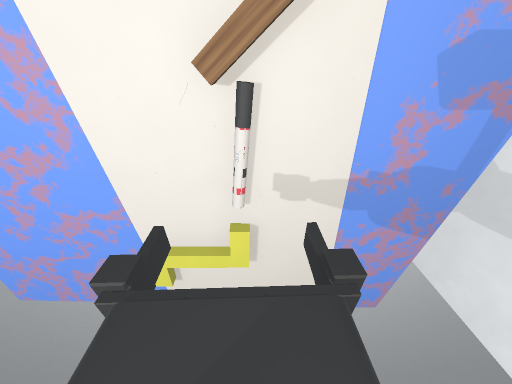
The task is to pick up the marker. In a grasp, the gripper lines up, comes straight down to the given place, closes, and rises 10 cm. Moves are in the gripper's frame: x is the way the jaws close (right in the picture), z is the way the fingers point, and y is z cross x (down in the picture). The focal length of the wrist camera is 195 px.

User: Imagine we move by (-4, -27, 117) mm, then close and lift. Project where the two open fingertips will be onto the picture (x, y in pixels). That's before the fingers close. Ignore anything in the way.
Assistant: (195, 140) and (278, 139)

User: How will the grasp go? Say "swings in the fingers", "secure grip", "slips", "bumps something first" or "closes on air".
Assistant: secure grip
